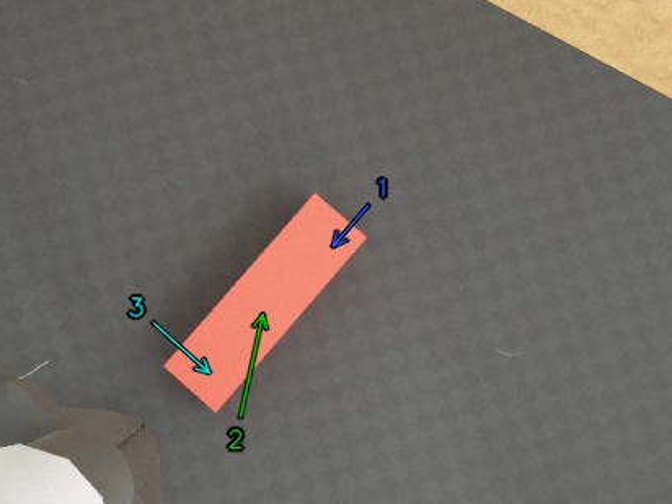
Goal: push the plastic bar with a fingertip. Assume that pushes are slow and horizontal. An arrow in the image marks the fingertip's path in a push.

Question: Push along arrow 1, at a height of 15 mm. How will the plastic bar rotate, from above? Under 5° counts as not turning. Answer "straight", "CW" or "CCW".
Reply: straight
